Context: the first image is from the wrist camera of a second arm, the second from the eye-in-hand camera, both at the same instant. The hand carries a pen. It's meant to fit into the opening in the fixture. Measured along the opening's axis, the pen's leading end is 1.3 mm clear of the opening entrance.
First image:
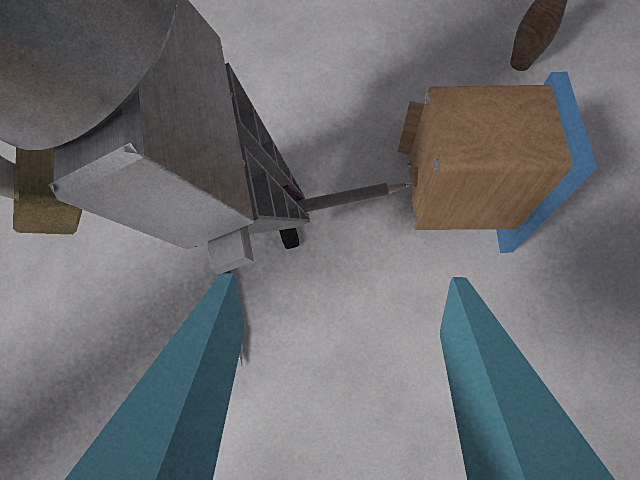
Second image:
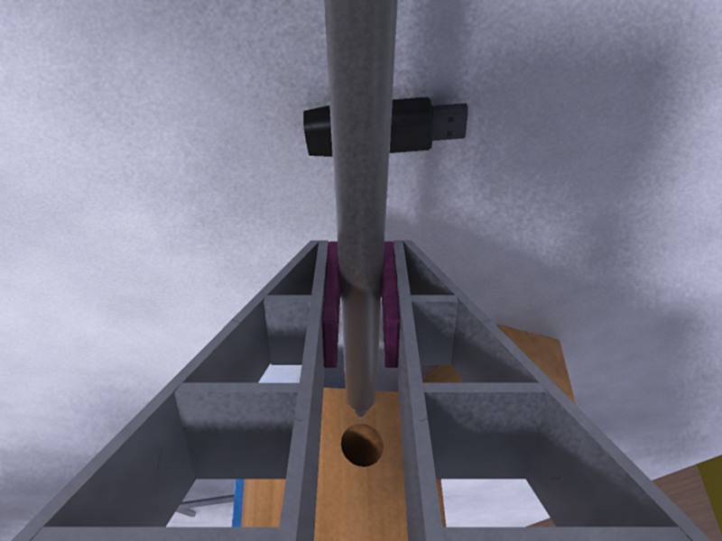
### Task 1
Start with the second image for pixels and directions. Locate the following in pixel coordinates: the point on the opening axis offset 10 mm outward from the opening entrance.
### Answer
(371, 432)
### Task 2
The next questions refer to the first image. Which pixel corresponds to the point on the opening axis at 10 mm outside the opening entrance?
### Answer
(398, 176)
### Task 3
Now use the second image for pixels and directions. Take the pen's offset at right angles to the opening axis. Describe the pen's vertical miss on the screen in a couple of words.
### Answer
Too far up
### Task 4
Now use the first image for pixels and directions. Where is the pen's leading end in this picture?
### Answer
(411, 183)
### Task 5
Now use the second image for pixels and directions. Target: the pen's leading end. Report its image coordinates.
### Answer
(361, 417)
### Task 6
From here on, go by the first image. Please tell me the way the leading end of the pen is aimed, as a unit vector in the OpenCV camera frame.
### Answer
[0.98, -0.21, 0.07]
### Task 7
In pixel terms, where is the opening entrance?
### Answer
(415, 176)
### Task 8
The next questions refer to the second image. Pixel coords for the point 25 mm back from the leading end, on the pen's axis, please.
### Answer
(361, 381)
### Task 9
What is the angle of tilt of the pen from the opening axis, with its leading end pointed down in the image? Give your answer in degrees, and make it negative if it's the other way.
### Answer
-1
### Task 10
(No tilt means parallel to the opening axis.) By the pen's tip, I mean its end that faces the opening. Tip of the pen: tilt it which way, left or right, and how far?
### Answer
13° to the left
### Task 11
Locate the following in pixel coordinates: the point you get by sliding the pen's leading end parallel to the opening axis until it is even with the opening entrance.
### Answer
(359, 419)
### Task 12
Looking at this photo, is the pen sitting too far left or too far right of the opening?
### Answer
It's sitting too far left.
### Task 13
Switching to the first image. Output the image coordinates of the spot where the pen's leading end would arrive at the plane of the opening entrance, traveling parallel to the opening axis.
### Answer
(413, 183)
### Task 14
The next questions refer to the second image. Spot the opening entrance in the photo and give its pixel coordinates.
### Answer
(362, 444)
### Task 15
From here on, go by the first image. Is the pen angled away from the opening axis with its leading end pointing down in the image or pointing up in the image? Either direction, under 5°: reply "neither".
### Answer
up
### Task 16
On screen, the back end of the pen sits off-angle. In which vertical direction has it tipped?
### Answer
Down
